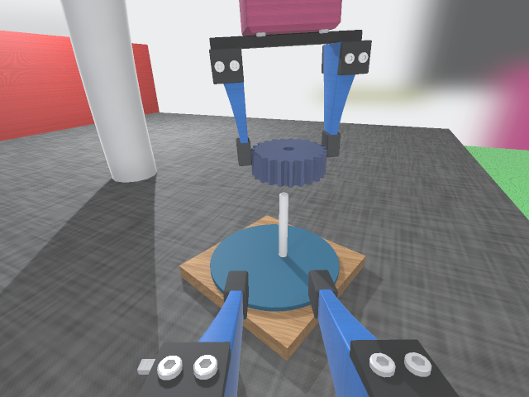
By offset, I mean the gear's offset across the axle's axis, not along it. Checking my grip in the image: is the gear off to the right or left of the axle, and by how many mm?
Right, 3 mm
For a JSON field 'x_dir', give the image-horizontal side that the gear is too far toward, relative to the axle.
right
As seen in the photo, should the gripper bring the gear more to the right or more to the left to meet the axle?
It should bring it more to the left.
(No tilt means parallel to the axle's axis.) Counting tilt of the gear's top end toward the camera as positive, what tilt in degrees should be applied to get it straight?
-3°
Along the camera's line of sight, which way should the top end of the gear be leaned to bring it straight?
Away from the camera
